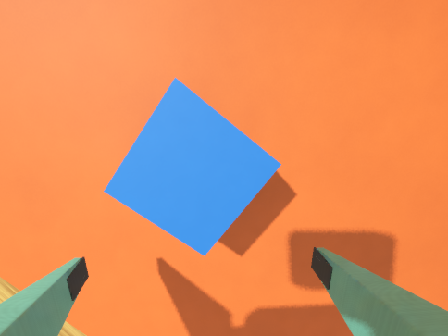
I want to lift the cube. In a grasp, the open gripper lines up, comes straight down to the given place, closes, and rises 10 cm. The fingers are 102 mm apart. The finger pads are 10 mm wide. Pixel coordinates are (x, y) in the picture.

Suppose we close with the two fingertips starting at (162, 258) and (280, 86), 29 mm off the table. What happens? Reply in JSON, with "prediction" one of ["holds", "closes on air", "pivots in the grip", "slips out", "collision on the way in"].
{"prediction": "holds"}
